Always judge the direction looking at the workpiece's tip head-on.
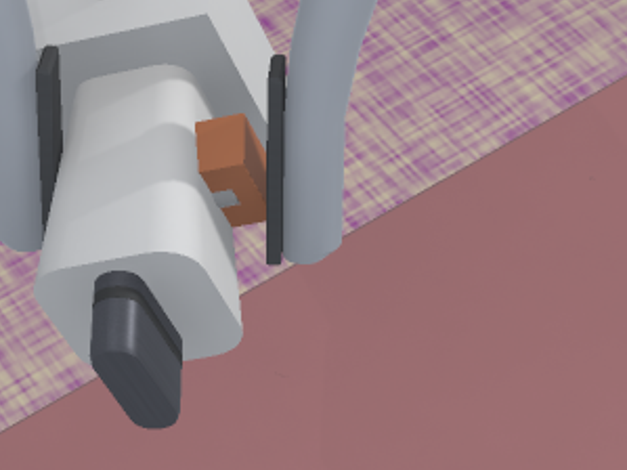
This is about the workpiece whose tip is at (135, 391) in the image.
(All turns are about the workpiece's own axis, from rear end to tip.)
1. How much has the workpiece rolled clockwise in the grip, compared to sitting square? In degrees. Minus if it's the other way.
-17.1
